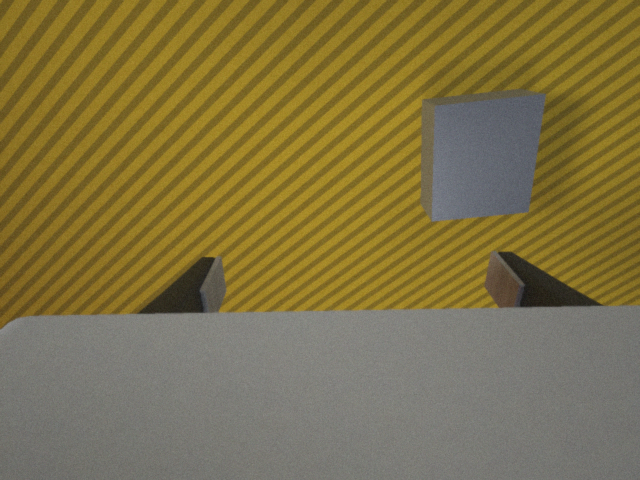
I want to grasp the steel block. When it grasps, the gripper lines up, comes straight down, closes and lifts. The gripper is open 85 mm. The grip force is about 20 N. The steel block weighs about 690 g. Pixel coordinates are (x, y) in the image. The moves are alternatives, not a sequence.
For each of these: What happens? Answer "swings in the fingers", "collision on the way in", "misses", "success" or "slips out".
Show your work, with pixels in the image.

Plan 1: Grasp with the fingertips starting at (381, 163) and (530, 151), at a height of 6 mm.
Way in: clear.
The fingers overlap it by 21 mm from their tips.
Width at the pads: 52 mm
Once gripped, the pads press on it head-on.
Weight: about 690 g
Center of mass: (475, 156), 2 mm horizontally from the middle of where it's gripped
The pads can hold that.
Answer: success

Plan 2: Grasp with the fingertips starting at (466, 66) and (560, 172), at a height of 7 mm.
Way in: clear.
The fingers overlap it by 19 mm from their tips.
They meet a corner or a slope.
That's too steep for friction to hold.
Answer: slips out
